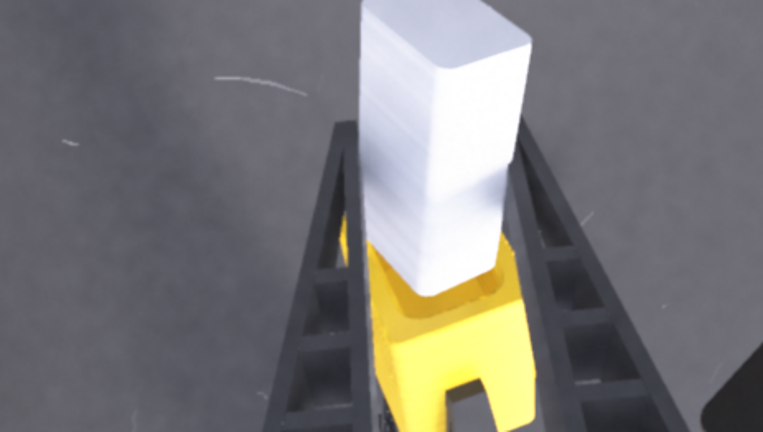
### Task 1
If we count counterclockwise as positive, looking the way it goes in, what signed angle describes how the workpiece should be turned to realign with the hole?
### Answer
-14°
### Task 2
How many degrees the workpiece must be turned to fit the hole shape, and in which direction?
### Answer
14° clockwise
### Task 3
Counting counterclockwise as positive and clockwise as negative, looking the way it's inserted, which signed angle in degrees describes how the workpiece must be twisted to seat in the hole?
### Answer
-14°
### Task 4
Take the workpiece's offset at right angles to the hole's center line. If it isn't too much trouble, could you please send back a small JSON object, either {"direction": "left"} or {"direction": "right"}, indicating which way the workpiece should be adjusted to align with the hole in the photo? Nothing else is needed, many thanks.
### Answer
{"direction": "right"}
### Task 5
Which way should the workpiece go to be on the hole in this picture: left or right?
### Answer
right
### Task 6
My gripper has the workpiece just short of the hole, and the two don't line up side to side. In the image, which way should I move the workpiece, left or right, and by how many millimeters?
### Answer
Right, 0.9 mm
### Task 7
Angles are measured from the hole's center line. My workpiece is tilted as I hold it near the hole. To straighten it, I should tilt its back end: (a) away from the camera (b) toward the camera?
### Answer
b
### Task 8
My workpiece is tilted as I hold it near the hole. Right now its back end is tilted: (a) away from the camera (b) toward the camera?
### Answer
a
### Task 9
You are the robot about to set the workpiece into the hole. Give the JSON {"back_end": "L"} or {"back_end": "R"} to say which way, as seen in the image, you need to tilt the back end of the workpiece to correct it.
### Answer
{"back_end": "L"}
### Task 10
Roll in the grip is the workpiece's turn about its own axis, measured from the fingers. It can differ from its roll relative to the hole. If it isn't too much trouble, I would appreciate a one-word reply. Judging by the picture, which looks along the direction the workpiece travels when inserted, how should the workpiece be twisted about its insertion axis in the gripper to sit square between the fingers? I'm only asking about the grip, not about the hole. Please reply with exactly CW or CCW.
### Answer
CW
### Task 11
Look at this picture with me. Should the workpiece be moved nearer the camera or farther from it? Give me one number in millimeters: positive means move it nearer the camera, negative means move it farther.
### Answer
-7.3 mm
